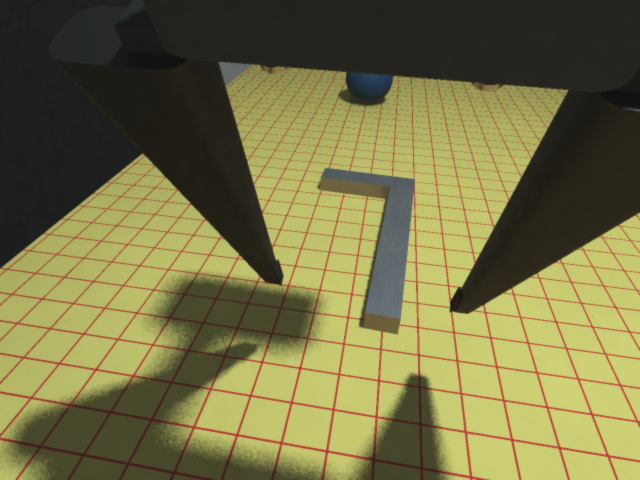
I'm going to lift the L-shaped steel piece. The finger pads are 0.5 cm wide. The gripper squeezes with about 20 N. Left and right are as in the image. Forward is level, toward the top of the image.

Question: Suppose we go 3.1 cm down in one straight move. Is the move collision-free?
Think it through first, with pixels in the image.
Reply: Path of the gripper's tip: (363, 293) to (357, 344)
Height above the table: 4.7 cm to 1.5 cm
Nothing is in the way.
Answer: Yes.
